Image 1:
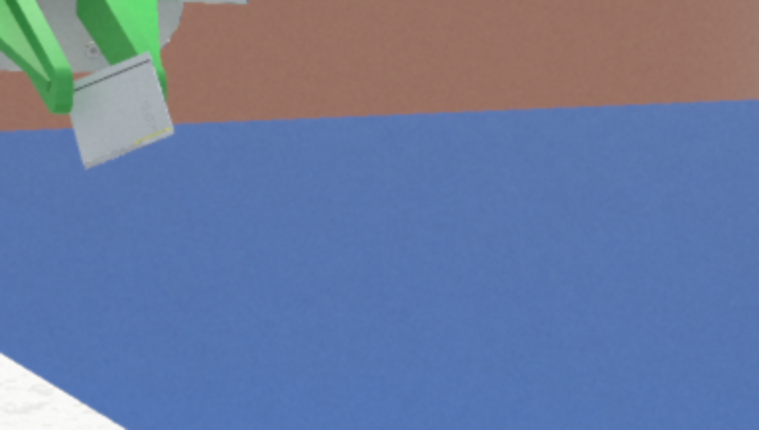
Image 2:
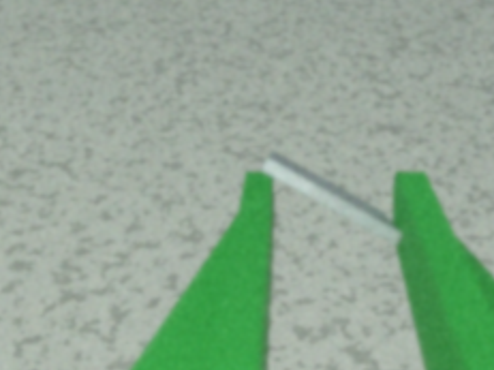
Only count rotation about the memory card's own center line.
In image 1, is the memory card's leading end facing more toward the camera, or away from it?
toward
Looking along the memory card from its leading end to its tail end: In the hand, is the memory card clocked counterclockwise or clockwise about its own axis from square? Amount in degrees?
29° counterclockwise
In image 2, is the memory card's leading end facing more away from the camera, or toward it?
away
